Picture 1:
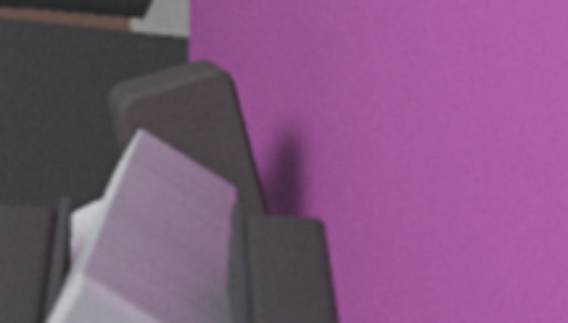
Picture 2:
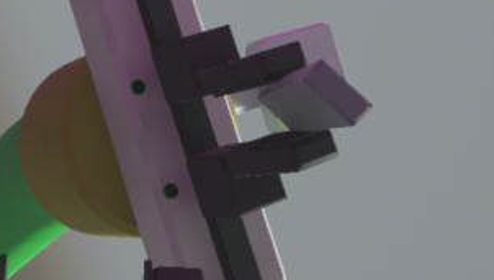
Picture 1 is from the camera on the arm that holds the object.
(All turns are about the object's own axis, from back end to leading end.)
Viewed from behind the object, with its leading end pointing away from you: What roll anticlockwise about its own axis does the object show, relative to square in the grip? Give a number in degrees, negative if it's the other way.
-28
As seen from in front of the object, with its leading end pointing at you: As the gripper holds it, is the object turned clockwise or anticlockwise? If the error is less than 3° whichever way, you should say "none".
Anticlockwise
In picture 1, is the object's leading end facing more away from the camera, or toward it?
Away
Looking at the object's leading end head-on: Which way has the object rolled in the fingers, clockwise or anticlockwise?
Anticlockwise
